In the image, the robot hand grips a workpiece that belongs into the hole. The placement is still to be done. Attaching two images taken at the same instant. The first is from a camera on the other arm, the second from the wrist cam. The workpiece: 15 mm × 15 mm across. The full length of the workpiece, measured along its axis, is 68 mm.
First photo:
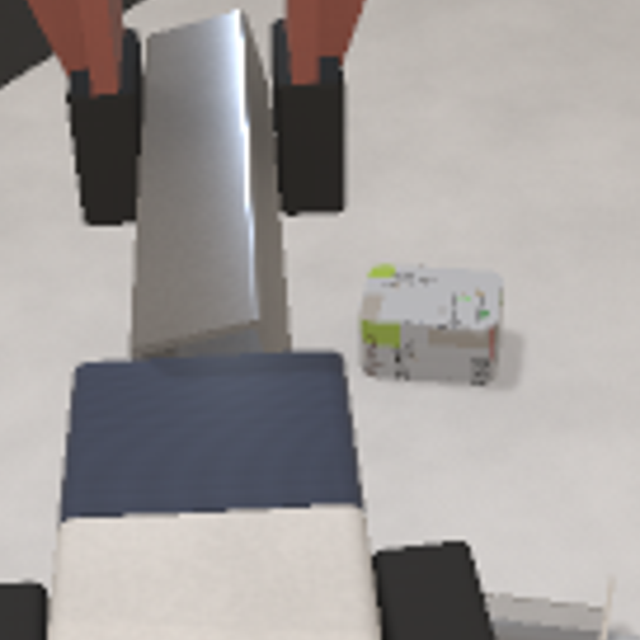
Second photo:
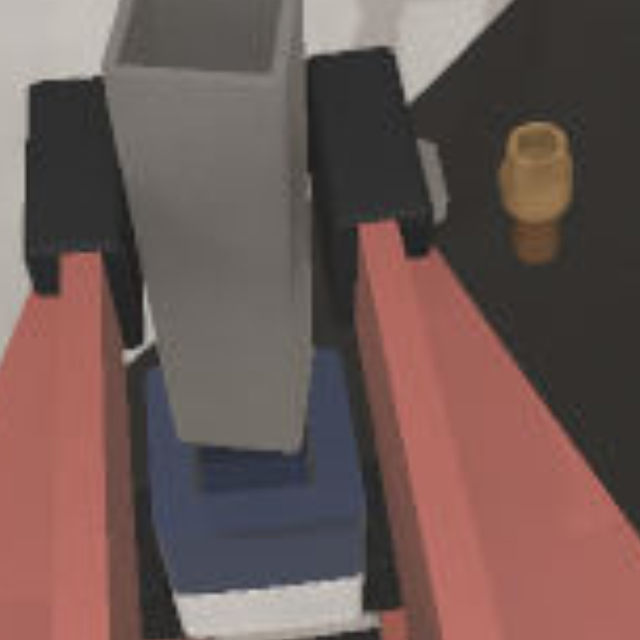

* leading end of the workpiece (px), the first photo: (214, 383)
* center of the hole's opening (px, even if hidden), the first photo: (215, 456)
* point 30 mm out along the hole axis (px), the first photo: (212, 284)
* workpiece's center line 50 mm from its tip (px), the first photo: (210, 130)
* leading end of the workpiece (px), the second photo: (246, 394)
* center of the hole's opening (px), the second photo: (251, 439)
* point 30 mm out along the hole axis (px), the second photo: (236, 313)
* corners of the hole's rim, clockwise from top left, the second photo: (187, 396), (303, 384), (318, 482), (195, 496)
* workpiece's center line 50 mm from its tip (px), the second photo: (218, 146)
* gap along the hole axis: 11.7 mm
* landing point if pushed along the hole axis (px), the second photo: (251, 439)
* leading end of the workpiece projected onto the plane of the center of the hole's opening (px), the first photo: (216, 457)
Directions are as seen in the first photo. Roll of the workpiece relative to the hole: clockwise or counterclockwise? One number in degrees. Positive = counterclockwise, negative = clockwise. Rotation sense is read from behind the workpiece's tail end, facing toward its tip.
-13
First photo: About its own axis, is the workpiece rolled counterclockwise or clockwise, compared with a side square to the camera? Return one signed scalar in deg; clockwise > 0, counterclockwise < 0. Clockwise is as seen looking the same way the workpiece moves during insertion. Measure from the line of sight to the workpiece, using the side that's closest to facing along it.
+16
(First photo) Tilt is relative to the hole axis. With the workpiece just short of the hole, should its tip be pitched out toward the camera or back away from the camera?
Out toward the camera
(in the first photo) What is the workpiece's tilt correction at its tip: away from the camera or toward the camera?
The tip needs 3° toward the camera.
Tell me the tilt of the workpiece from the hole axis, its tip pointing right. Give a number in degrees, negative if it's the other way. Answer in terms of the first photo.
0
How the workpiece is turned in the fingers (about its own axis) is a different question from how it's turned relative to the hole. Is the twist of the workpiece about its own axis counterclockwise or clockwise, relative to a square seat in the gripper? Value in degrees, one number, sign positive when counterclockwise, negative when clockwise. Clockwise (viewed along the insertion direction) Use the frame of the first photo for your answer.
-13
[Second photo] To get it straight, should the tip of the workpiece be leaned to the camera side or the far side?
Lean it 3° to the camera side.
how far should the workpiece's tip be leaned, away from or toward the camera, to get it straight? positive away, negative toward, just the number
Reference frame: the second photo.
-3°
